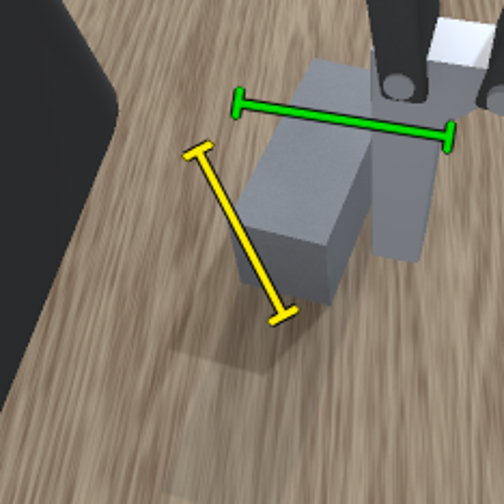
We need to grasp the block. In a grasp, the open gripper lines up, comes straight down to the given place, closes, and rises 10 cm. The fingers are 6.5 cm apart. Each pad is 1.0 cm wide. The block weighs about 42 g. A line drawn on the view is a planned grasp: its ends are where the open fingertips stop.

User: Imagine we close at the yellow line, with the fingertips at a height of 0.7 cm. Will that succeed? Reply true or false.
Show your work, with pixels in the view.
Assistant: Open fingertips: (197, 150) and (283, 315)
Way in: clear.
The fingers overlap it by 2.0 cm from their tips.
They meet a corner or a slope.
That's too steep for friction to hold.
Answer: false
